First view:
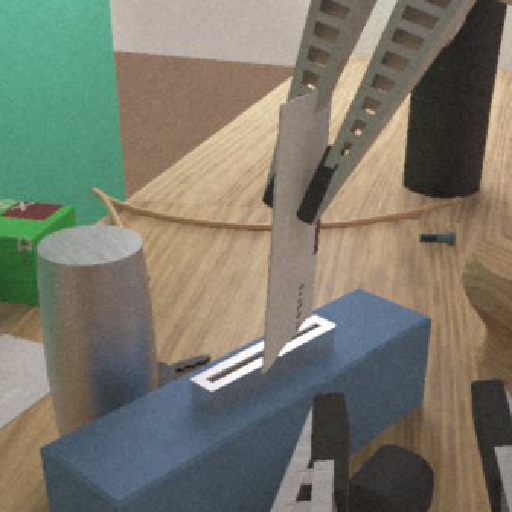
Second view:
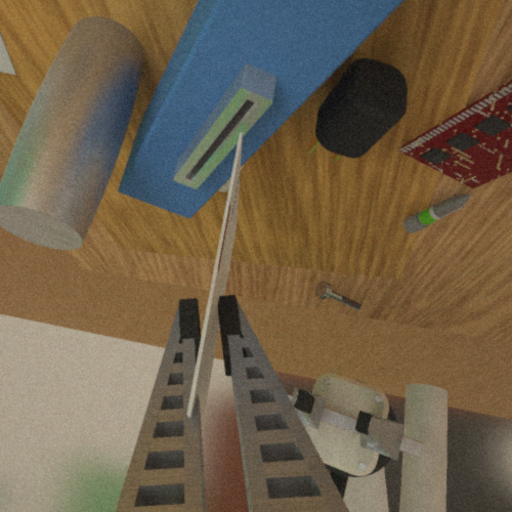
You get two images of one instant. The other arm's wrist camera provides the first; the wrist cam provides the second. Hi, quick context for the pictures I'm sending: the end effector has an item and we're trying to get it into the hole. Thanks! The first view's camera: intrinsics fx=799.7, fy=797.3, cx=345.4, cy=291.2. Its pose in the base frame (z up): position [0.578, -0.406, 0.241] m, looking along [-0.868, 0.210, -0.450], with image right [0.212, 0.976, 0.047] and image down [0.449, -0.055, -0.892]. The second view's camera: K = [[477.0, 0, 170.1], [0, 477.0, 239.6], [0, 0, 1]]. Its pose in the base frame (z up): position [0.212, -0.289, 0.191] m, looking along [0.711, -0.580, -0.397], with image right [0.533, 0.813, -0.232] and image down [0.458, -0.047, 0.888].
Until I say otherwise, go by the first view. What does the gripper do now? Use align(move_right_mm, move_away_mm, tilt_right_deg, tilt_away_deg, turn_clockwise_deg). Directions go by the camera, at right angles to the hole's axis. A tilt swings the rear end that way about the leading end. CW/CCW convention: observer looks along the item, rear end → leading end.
align(-7.5, 9.9, -3, -4, 25)
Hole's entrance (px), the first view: (267, 350)
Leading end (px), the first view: (288, 341)
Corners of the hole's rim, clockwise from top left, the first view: (207, 378), (315, 322), (320, 325), (212, 381)
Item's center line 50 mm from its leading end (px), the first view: (300, 204)
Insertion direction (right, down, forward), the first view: [-0.05, 0.89, 0.45]
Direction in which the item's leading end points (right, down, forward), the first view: [-0.10, 0.92, 0.38]
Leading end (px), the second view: (238, 184)
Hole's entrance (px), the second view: (214, 147)
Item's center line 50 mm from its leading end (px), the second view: (215, 312)
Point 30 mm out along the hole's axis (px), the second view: (197, 219)
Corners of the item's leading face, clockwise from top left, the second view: (239, 135), (242, 135), (236, 222), (234, 222)
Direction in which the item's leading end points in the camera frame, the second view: [0.21, -0.85, 0.48]
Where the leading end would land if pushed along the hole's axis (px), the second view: (242, 162)
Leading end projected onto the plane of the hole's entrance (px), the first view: (288, 364)
